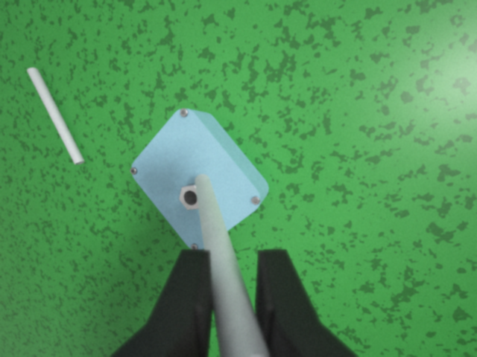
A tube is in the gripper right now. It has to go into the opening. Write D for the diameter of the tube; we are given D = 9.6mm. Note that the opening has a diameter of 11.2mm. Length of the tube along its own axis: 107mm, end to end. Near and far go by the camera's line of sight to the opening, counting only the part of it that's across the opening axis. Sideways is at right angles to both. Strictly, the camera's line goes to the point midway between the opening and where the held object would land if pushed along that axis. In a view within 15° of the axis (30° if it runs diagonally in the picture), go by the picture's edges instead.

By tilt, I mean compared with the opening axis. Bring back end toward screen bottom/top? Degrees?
Toward screen top, 21°
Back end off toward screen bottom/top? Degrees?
Toward screen bottom, 21°
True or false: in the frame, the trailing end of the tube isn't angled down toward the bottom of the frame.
False
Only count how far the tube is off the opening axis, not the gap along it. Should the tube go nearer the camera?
No
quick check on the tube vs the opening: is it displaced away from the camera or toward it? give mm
toward the camera, 22.6 mm
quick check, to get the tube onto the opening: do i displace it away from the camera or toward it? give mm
away from the camera, 22.6 mm
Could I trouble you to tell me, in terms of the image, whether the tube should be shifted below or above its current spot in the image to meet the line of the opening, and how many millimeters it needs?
Below, 6.6 mm
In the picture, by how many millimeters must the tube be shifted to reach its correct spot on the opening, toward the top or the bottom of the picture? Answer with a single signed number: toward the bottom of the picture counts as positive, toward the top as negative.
+6.6 mm
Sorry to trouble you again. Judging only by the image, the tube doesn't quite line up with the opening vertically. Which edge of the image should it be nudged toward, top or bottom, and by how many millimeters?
Bottom, 6.6 mm
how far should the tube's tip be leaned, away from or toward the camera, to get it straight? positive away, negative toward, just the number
-25°
